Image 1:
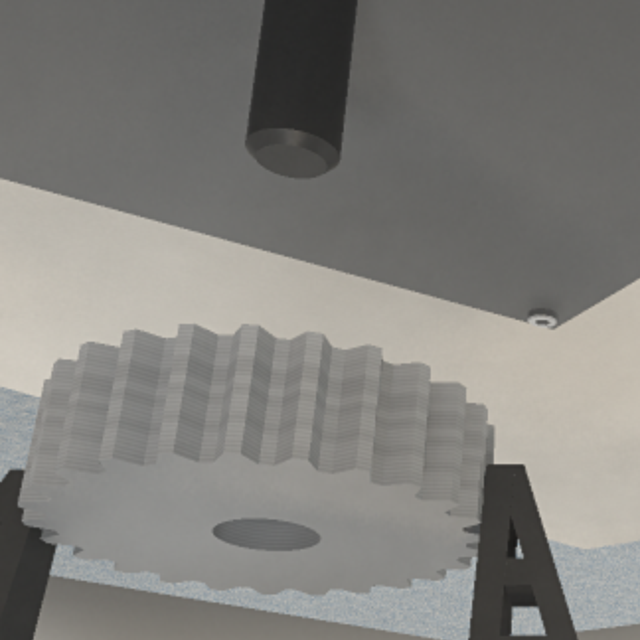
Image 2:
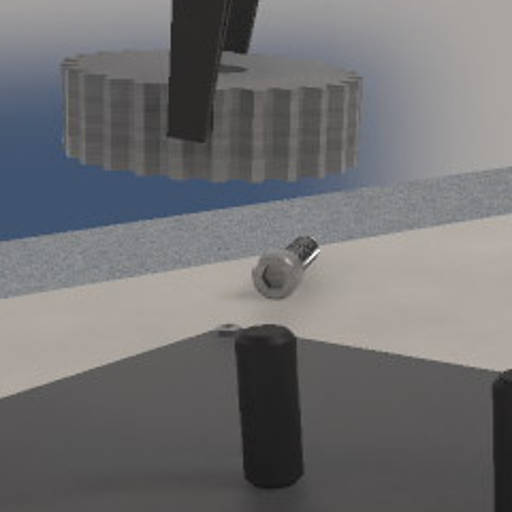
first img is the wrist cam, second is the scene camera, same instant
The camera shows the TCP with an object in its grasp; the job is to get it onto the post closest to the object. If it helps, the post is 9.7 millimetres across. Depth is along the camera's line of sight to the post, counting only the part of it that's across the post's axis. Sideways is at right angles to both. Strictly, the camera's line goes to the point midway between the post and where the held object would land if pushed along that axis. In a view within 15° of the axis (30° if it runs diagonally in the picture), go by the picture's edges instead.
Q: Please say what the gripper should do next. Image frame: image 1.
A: Tilt the object's back end 5.4° to the far side, pivoting on its leading end. Move the object 2.1 mm left and 5.8 mm to the near side. Then slide it straight on.
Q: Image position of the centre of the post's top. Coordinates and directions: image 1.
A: (291, 162)
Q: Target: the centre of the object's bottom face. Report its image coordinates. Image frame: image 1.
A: (282, 422)
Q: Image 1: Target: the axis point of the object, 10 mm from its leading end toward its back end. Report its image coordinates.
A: (270, 511)
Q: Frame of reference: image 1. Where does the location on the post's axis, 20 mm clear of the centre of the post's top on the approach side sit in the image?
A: (270, 333)
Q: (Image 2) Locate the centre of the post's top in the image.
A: (264, 330)
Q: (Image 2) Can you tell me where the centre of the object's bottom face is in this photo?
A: (212, 153)
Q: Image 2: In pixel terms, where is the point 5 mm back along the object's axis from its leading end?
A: (212, 120)
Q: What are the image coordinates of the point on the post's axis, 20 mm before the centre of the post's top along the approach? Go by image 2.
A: (256, 202)
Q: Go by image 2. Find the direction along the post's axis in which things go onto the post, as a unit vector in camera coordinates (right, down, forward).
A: [0.03, 0.94, 0.34]
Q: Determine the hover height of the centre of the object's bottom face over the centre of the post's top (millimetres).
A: 27.6
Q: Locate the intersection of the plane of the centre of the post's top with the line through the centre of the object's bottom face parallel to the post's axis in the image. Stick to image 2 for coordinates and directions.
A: (225, 331)
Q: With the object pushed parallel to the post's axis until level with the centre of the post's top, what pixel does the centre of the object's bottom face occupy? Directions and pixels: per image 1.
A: (309, 190)
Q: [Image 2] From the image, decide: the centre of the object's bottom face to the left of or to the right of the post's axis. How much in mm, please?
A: 6.1 mm left
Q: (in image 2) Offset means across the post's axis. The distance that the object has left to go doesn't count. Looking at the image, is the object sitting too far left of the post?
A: Yes
